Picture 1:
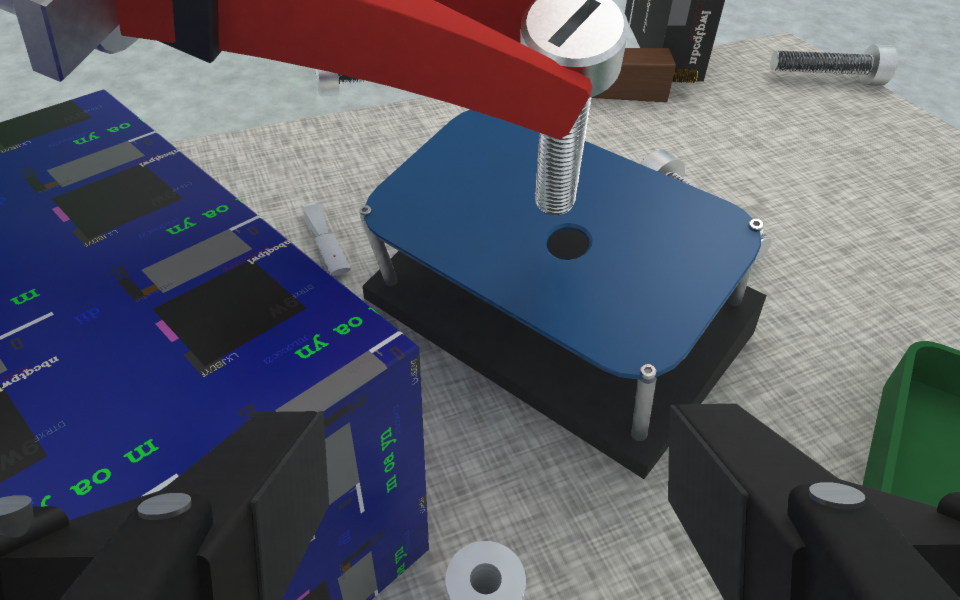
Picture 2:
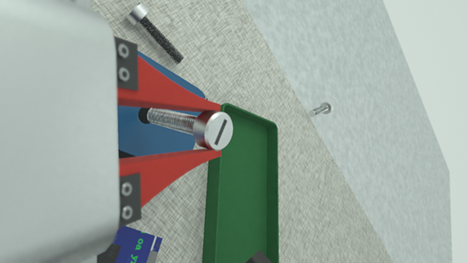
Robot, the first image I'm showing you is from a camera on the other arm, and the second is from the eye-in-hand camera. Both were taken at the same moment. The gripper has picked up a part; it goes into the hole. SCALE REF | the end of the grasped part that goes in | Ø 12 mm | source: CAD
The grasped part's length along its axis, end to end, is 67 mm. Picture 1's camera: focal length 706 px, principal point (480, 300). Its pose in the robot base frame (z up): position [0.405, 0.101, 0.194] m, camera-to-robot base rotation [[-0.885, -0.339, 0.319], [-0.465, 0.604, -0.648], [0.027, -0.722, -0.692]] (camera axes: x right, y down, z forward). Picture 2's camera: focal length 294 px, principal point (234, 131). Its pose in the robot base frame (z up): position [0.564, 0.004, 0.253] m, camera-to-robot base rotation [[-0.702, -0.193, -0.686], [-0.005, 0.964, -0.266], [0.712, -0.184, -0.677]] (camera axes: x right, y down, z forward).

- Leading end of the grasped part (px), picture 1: (554, 200)
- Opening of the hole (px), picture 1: (567, 241)
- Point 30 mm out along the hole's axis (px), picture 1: (565, 172)
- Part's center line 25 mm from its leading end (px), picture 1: (560, 147)
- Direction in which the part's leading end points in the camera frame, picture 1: [0.03, 0.43, 0.90]
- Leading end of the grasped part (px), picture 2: (153, 115)
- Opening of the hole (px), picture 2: (147, 115)
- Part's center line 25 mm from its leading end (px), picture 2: (175, 120)
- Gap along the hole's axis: 18.6 mm
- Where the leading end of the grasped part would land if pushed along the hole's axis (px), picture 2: (142, 115)
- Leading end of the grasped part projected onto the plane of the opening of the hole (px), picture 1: (557, 240)
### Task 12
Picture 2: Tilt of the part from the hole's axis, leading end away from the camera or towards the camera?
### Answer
Towards
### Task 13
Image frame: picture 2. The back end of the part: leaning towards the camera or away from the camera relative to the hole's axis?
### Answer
Away
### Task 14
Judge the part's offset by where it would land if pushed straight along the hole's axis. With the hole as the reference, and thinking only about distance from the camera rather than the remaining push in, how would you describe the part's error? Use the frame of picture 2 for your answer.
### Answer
Closer to the camera than the target
